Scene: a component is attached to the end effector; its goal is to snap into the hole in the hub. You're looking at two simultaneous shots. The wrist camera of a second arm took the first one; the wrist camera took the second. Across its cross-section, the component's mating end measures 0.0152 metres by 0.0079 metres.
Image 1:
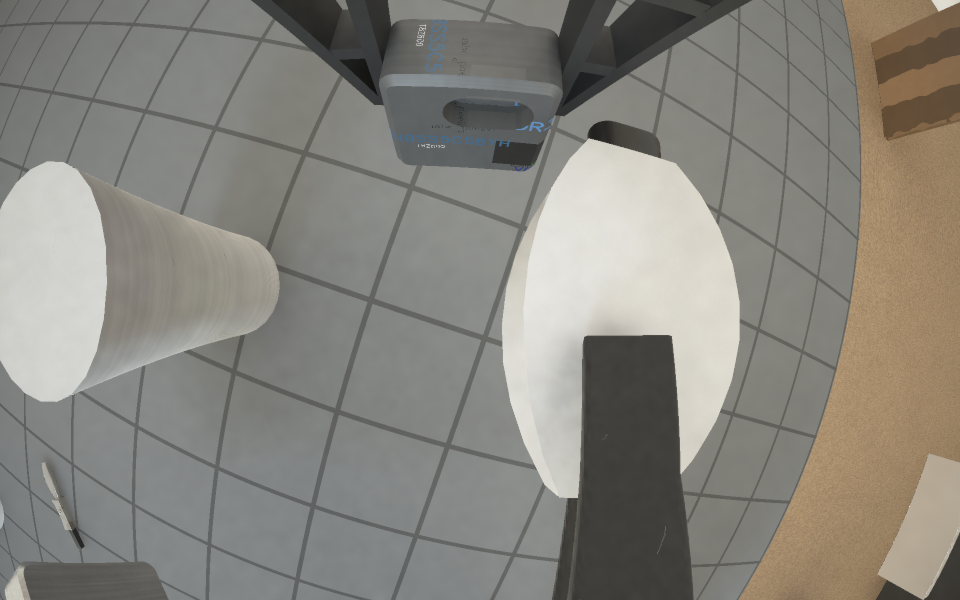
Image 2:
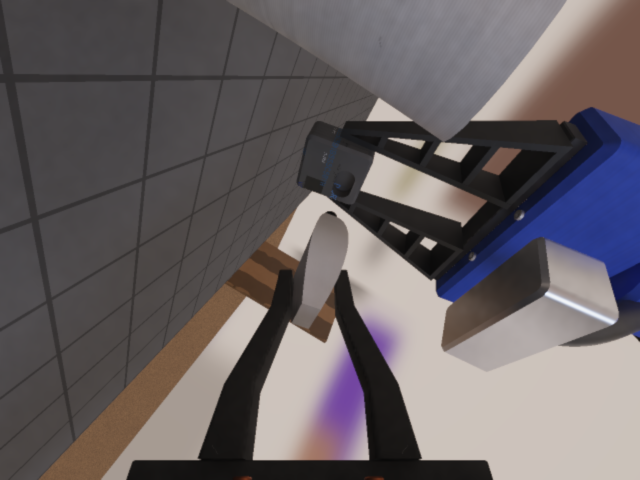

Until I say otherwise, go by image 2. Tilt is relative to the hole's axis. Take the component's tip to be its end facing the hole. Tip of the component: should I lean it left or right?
Right.

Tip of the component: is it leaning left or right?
Left.

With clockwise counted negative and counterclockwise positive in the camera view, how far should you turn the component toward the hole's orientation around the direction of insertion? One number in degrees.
+3°

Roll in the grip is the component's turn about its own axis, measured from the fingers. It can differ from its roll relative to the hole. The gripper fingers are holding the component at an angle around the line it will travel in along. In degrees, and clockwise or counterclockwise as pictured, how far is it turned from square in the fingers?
18 degrees, clockwise

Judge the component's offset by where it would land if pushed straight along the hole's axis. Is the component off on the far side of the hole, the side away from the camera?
Yes

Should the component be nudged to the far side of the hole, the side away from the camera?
No

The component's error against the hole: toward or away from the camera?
Away

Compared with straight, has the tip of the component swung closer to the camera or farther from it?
farther

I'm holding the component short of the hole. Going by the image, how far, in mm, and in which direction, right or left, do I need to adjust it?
1.6 mm, right

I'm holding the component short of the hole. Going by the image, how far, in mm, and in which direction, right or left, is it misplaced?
1.6 mm, left
